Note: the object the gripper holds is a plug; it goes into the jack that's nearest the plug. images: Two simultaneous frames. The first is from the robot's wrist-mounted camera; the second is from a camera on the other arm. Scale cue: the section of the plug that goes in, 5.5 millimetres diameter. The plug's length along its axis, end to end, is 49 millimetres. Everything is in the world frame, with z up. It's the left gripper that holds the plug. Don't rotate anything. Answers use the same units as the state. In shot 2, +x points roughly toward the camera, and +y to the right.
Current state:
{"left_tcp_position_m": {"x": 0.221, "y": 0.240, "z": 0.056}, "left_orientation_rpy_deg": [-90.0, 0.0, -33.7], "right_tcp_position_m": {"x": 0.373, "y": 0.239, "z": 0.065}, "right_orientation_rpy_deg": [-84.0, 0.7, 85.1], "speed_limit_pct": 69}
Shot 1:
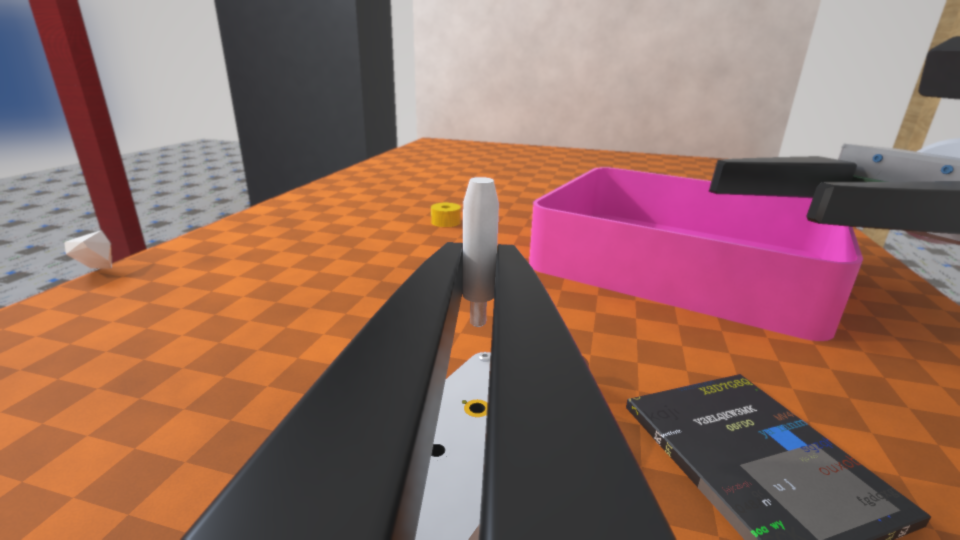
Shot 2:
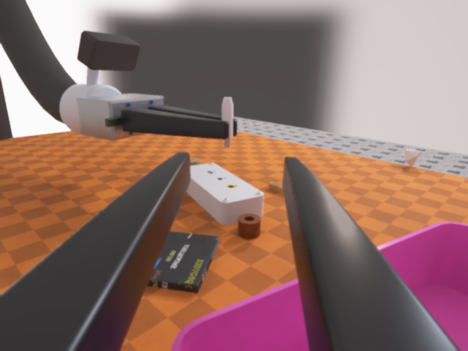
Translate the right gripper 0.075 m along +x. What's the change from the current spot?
{"x": 0.075, "y": 0.000, "z": 0.000}
